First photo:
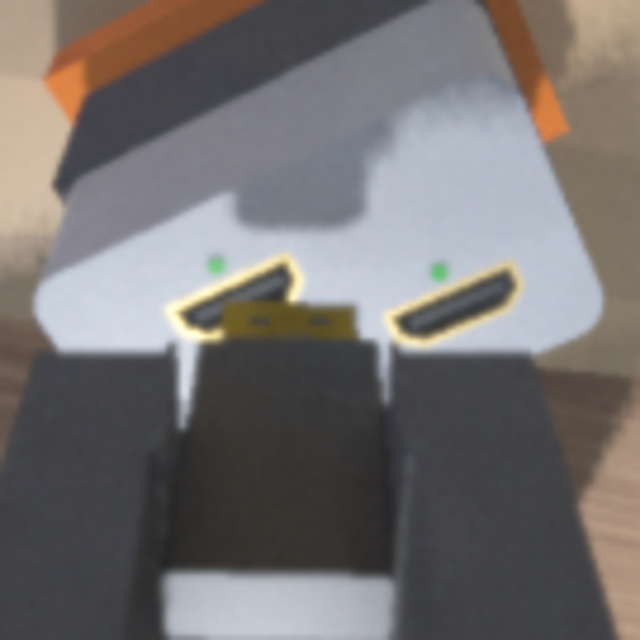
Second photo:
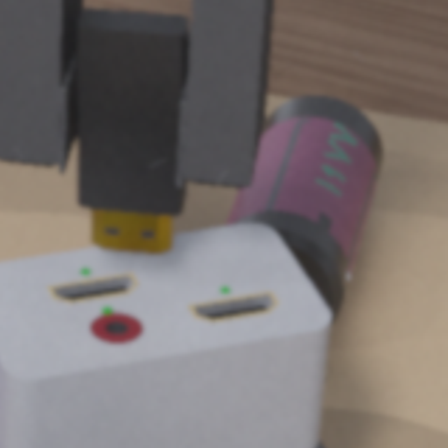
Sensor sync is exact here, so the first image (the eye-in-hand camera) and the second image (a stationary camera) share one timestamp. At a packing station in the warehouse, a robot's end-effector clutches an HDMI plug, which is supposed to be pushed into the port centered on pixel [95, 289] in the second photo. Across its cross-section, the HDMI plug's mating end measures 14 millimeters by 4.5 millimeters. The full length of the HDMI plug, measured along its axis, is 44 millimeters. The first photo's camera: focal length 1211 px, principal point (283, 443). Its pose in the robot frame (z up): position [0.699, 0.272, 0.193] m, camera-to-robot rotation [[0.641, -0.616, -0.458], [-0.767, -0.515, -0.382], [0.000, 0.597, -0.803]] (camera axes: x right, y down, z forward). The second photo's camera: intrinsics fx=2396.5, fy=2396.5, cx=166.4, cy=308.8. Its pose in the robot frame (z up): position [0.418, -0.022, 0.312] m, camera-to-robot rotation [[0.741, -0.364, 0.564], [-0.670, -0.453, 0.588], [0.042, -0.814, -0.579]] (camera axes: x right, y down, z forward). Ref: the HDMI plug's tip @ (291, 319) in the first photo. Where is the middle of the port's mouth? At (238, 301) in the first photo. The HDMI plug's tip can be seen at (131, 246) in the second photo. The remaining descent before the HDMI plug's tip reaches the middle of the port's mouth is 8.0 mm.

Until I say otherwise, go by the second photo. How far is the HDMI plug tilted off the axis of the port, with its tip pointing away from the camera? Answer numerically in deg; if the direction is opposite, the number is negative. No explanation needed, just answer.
0
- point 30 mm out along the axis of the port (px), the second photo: (99, 140)
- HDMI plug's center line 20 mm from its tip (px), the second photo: (132, 146)

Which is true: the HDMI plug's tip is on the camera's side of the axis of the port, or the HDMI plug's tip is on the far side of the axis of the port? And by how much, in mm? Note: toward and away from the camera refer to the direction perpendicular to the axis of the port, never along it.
1.7 mm to the far side

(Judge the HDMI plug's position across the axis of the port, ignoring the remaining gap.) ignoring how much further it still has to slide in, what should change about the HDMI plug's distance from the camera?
make it closer

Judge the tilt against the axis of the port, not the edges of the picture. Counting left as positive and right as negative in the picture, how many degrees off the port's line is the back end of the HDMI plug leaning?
2°
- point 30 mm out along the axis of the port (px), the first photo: (229, 463)
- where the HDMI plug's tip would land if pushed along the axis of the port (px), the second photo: (130, 284)
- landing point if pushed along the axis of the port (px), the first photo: (290, 282)

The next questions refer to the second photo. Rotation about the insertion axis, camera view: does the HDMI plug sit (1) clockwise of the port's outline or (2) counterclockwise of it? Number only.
1
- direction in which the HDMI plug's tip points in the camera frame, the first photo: [0.03, -0.60, 0.80]
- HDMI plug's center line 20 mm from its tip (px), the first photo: (286, 429)

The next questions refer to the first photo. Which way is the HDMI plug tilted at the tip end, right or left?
Right

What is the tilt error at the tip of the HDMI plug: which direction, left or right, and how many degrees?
Right, 2°

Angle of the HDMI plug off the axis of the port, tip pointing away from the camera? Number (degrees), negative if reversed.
0
